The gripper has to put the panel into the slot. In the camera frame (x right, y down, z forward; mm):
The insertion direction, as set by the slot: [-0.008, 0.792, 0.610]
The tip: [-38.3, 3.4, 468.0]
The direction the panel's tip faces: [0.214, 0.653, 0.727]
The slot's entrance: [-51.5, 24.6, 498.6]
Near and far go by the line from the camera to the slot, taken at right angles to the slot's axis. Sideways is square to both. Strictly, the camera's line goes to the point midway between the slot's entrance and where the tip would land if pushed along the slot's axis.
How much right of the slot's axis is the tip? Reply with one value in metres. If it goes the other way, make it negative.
0.012
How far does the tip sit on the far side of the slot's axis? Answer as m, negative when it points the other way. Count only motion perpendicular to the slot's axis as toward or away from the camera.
-0.013
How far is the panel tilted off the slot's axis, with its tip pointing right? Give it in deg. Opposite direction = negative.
14
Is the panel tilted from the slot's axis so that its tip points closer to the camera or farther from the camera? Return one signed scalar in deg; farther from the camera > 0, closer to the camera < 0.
9
